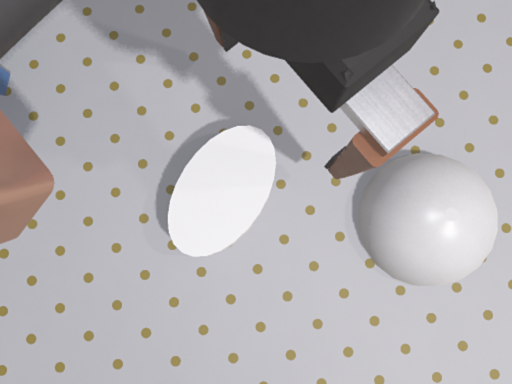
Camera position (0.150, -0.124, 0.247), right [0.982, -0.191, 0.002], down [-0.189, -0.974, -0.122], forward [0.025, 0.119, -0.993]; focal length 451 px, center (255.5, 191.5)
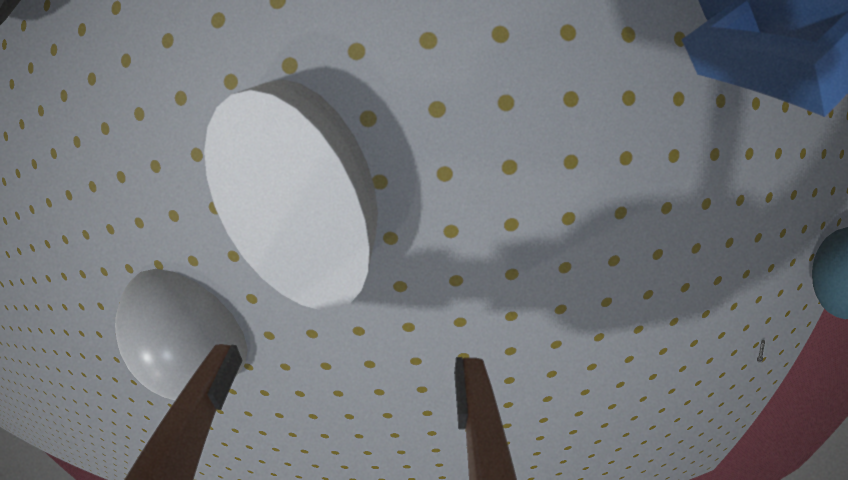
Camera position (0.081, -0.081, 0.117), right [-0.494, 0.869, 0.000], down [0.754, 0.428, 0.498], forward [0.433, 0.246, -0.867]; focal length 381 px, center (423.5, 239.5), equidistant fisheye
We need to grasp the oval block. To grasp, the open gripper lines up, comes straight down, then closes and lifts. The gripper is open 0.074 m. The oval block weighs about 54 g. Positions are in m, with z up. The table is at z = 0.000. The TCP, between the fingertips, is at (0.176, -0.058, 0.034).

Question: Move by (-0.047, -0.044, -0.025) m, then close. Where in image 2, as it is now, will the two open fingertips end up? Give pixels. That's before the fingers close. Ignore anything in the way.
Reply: (188, 158) and (406, 150)

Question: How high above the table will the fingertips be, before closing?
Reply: 0.009 m

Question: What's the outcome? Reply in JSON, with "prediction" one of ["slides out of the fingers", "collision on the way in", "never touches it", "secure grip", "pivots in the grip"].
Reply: {"prediction": "secure grip"}
